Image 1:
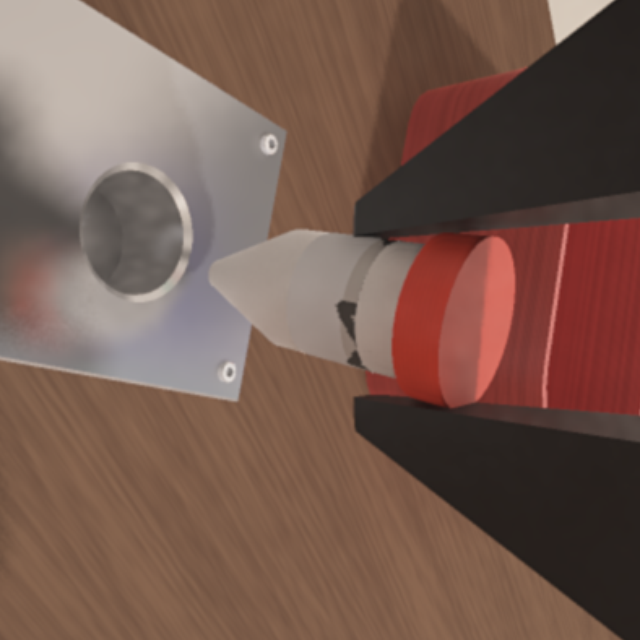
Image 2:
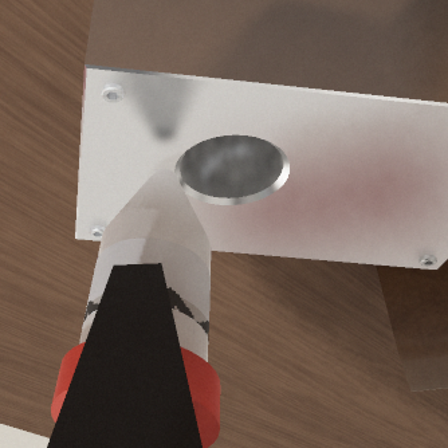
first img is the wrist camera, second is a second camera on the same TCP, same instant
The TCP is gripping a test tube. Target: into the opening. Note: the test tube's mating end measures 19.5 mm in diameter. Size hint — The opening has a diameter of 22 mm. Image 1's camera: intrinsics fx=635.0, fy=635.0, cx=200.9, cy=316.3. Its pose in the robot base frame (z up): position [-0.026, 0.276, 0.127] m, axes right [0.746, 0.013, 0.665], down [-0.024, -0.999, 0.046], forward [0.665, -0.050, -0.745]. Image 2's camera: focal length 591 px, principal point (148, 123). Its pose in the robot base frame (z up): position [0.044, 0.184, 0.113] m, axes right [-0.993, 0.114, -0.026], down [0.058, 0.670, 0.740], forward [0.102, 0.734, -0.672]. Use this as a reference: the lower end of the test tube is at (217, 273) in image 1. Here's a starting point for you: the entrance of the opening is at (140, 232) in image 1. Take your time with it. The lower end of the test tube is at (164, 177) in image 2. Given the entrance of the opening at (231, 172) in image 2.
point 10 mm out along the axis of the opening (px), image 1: (176, 229)
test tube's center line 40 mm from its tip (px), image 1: (422, 314)
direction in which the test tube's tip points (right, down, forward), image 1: [-0.70, -0.19, 0.69]
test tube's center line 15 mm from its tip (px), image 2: (157, 236)
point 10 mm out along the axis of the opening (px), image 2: (234, 212)
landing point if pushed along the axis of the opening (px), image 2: (164, 155)
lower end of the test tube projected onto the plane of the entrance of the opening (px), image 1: (197, 273)
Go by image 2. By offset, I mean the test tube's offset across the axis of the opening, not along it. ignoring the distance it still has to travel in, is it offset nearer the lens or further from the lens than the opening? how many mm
nearer the lens, 6.5 mm
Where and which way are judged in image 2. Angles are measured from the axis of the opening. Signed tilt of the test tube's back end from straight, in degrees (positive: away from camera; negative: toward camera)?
-8°
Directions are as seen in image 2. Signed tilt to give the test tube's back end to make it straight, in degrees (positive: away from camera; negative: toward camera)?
+8°
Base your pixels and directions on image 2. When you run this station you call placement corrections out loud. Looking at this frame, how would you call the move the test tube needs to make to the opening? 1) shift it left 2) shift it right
2
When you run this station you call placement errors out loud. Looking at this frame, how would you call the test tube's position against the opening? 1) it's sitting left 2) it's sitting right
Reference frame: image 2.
1
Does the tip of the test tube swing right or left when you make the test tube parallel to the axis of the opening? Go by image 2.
left
